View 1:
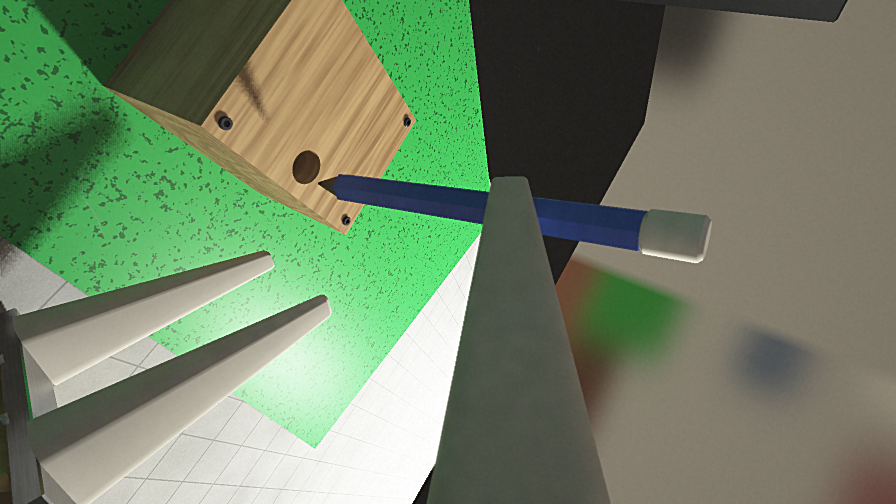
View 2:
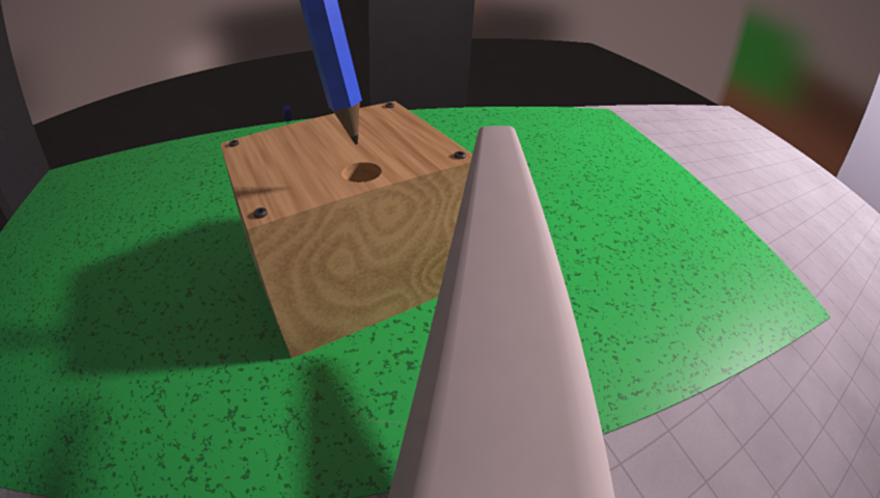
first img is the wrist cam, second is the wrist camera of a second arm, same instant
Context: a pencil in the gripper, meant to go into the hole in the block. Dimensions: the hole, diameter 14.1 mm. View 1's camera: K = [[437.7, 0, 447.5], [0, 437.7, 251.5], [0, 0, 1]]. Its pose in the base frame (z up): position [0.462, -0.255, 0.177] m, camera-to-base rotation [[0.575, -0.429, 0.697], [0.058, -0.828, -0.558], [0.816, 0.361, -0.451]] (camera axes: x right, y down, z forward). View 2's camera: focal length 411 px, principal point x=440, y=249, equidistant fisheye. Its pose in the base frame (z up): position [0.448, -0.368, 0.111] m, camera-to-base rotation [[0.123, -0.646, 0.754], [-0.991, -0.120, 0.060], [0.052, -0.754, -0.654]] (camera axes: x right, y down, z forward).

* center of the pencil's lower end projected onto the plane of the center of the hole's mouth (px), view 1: x=295, y=173
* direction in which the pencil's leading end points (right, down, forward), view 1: [-0.81, -0.18, 0.56]
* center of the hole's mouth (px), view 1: x=306, y=167
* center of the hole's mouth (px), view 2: x=361, y=171
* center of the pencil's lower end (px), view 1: x=319, y=183
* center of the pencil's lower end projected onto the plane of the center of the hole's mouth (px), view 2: x=358, y=180

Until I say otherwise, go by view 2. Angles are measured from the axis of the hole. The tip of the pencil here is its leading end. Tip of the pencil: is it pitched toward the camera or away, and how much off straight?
Toward, 4°

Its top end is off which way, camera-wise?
Away from the camera.

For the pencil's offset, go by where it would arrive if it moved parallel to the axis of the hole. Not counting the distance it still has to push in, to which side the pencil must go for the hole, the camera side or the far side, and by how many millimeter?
To the far side, 6 mm.

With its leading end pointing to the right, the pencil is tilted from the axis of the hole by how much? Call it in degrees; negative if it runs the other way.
+11

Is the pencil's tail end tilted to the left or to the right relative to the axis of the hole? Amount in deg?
11° left
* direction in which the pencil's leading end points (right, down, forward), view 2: [0.16, 0.76, 0.63]
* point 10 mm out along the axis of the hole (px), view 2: x=360, y=146
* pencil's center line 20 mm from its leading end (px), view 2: x=340, y=86
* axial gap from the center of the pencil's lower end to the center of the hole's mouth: 14 mm
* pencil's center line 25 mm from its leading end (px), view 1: x=365, y=190
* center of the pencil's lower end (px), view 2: x=356, y=144
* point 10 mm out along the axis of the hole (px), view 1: x=323, y=174

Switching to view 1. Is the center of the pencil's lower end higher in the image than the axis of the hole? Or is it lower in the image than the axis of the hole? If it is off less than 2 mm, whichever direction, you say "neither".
lower
